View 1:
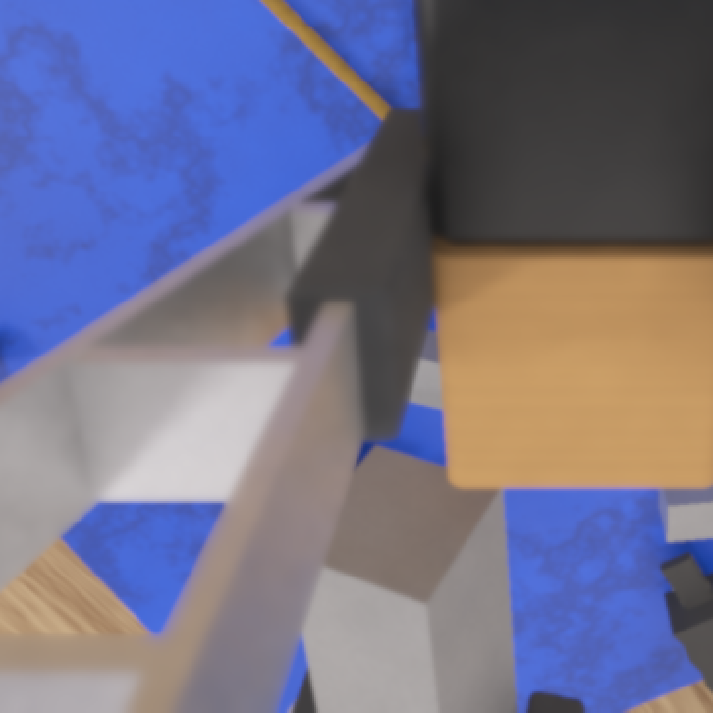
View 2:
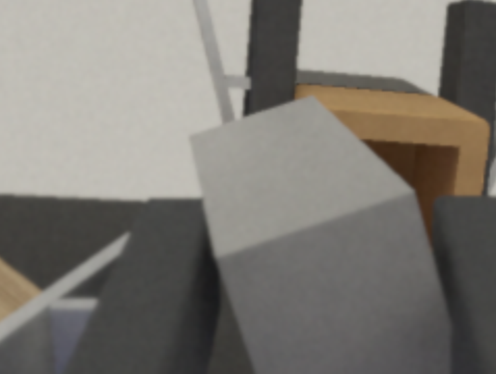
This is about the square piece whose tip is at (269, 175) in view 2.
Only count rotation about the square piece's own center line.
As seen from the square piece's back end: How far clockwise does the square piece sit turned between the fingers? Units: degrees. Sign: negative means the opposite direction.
-16
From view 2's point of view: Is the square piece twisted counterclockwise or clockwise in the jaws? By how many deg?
Counterclockwise, 16°
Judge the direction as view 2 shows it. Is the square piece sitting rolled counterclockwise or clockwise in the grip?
Counterclockwise
